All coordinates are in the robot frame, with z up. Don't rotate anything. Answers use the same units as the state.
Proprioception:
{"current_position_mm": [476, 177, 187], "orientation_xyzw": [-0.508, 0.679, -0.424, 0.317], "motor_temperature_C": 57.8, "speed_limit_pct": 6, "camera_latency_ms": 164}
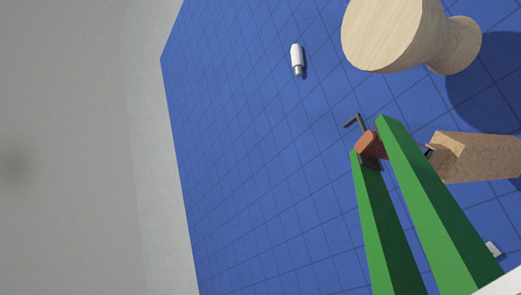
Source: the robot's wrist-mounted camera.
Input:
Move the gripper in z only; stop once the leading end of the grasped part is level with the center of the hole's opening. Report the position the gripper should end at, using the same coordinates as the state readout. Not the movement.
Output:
[476, 177, 181]

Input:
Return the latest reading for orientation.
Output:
[-0.508, 0.679, -0.424, 0.317]
